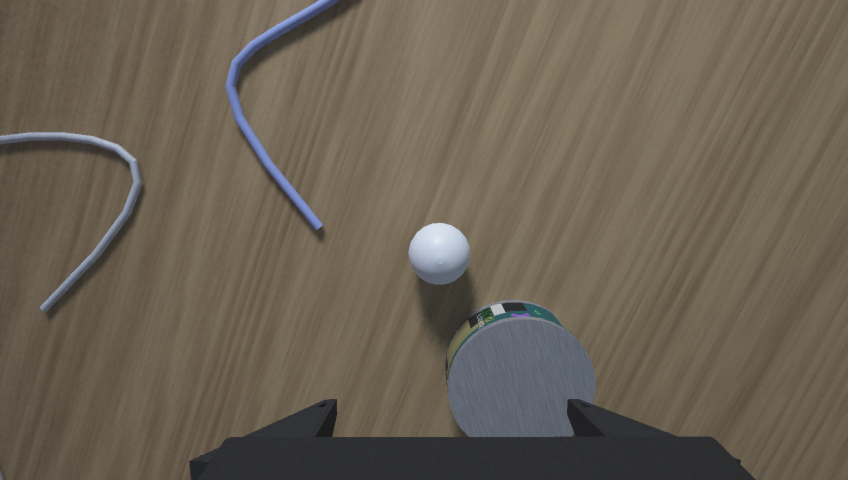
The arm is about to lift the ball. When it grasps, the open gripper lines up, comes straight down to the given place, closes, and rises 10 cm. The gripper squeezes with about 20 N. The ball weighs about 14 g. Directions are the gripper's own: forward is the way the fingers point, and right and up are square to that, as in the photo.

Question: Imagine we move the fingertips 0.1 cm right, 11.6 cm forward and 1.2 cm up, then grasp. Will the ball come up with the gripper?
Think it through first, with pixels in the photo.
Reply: Open fingertips: [372, 281] and [510, 281]
Their height above the table: 2.1 cm
Way in: clear.
The fingers overlap it by 0.9 cm from their tips.
They meet a corner or a slope.
That's too steep for friction to hold.
Answer: No

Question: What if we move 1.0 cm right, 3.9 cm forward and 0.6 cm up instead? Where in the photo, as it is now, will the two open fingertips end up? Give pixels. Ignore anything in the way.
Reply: [376, 344] and [564, 344]

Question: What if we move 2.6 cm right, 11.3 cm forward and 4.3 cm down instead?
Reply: [416, 372] and [550, 372]

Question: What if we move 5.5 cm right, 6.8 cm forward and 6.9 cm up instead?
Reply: [477, 191] and [650, 191]
